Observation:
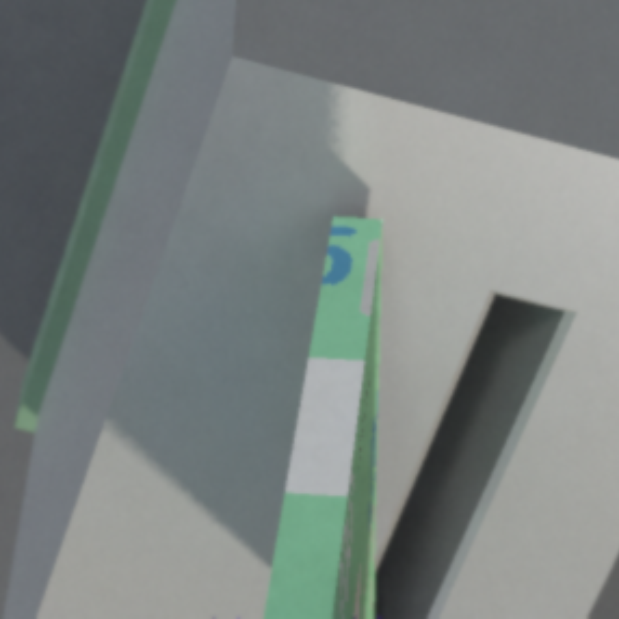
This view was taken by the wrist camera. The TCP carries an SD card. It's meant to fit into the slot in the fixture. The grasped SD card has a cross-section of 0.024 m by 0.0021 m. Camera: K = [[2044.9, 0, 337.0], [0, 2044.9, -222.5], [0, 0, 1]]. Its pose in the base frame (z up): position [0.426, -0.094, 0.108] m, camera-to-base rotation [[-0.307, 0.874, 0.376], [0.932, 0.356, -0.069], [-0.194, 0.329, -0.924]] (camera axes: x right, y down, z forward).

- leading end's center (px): (353, 459)
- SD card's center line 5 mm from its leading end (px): (344, 530)
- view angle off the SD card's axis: 35 deg
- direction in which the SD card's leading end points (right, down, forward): [0.08, -0.28, 0.96]
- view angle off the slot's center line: 44 deg
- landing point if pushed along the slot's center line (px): (352, 418)
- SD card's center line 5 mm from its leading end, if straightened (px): (356, 542)
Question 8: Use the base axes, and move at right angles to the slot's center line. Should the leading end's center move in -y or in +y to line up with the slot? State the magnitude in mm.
5.5 mm +y
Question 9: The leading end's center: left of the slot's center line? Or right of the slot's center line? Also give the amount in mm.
3.7 mm left
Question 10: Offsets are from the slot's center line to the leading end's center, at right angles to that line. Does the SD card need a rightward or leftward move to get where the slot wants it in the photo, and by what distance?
Rightward, 3.7 mm
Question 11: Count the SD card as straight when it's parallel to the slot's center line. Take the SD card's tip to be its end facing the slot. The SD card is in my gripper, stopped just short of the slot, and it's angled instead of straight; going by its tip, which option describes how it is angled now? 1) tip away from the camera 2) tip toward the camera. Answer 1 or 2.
1
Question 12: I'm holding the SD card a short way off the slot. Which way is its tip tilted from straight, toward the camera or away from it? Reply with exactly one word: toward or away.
away
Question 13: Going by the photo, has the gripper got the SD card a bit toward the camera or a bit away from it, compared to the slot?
A bit toward the camera, 6.1 mm.
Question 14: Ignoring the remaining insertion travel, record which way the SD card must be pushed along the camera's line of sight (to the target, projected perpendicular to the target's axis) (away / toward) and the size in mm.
Away, 6.1 mm
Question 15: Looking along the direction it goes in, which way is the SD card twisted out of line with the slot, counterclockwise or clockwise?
It's twisted 17° counterclockwise out of line.
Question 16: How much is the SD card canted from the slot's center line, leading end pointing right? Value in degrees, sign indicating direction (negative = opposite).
5
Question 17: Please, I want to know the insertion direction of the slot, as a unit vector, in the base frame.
[0.00, -0.22, -0.98]
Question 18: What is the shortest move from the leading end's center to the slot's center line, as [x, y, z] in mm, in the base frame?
[4.4, 5.5, -1.2]
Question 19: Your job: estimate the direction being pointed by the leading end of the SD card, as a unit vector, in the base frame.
[0.09, -0.09, -0.99]
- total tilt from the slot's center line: 9 deg
